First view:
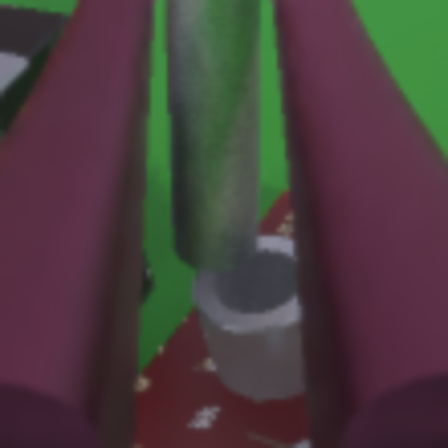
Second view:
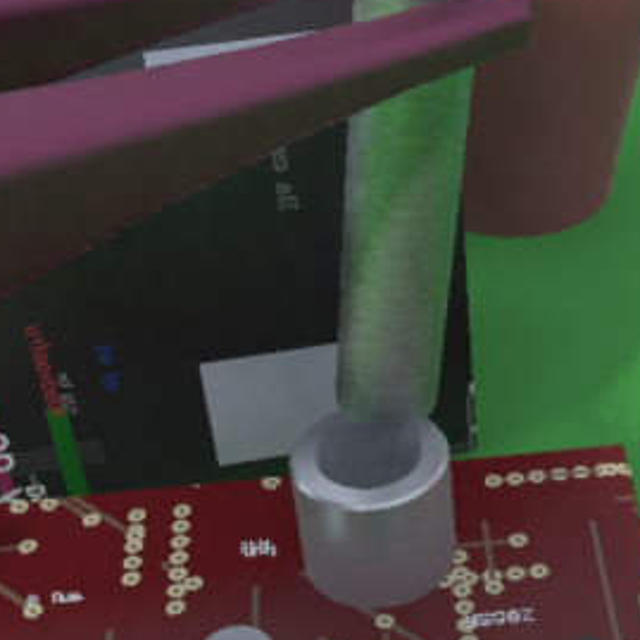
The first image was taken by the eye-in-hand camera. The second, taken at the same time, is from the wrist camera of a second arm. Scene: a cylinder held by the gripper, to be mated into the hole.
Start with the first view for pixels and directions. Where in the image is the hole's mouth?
(258, 280)
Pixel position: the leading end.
(215, 243)
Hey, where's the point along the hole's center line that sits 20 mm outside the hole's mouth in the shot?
(230, 167)
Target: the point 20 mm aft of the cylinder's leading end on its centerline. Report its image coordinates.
(214, 122)
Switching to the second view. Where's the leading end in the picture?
(386, 393)
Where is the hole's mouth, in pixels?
(368, 453)
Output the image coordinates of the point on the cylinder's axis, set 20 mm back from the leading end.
(397, 249)
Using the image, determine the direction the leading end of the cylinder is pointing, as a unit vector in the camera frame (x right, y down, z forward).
[-0.11, 0.68, 0.73]
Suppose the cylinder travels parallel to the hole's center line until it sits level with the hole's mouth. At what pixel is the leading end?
(387, 407)
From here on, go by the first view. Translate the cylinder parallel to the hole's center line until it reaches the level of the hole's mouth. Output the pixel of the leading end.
(218, 254)
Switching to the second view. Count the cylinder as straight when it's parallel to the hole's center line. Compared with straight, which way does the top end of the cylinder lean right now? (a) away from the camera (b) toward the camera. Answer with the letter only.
b
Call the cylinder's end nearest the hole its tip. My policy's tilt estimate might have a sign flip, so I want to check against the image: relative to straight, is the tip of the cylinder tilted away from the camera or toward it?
The tip is tilted away from the camera.
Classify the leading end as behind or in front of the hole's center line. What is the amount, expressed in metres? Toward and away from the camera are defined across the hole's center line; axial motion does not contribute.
0.0072 m behind
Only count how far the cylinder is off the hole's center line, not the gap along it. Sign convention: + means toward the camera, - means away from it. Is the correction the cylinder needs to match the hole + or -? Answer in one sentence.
The correction is +.
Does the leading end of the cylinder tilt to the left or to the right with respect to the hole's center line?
Left
